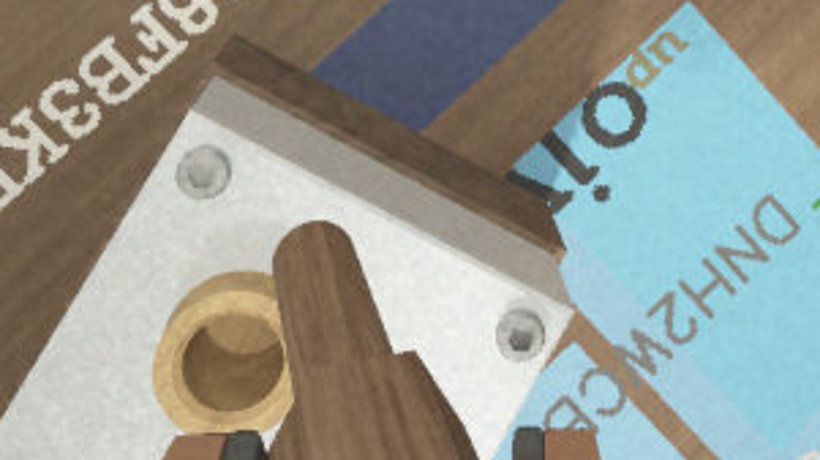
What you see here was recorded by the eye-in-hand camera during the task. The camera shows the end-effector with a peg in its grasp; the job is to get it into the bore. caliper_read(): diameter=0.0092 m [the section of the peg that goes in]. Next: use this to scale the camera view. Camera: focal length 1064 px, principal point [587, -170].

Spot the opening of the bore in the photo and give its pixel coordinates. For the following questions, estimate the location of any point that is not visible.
[232, 367]
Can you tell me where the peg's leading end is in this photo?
[312, 256]
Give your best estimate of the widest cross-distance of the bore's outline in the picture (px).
106
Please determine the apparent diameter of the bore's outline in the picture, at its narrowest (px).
95
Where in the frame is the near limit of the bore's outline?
[244, 318]
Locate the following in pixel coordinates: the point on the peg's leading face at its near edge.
[319, 227]
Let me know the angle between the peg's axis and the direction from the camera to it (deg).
23
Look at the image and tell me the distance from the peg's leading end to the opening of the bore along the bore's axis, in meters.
0.009
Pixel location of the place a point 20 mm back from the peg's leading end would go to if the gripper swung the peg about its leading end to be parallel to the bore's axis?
[296, 339]
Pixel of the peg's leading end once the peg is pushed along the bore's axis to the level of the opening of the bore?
[318, 228]
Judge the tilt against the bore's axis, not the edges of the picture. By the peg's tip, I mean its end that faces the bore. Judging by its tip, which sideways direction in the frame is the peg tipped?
Left
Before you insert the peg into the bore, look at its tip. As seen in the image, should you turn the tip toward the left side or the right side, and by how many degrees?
The right side, 10 degrees
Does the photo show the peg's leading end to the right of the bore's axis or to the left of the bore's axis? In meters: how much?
0.006 m right
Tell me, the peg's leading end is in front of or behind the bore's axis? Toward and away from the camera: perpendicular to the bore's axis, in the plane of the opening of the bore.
in front
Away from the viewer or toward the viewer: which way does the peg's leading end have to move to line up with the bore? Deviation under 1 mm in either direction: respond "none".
away
